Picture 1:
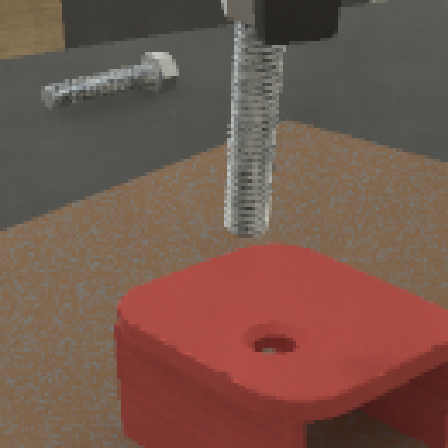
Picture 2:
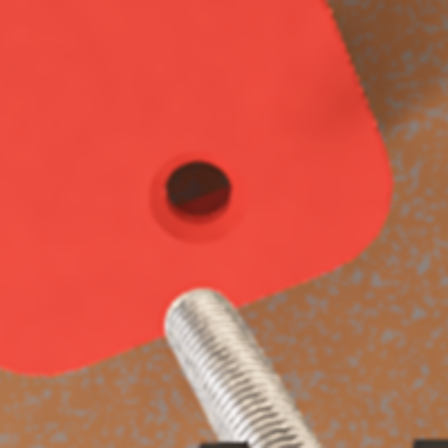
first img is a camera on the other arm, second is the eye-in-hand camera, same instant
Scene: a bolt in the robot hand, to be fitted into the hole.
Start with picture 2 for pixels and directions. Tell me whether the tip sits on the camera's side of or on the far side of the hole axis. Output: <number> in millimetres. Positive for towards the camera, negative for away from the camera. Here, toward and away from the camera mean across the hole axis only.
-5
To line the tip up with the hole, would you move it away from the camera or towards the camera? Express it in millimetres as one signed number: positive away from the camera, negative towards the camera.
-5
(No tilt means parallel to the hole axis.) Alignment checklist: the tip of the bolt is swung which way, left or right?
left
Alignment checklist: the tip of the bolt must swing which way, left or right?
right
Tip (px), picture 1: (246, 225)
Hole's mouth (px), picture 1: (274, 337)
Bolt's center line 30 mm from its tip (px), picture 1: (257, 77)
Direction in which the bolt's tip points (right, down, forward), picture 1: [-0.15, 0.74, 0.66]
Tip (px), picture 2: (199, 320)
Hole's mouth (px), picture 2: (198, 198)
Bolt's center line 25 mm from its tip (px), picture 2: (262, 431)
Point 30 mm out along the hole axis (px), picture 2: (195, 303)
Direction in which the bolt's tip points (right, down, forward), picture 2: [-0.27, -0.37, 0.89]
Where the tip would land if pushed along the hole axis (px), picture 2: (201, 236)
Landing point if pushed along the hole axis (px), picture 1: (249, 342)
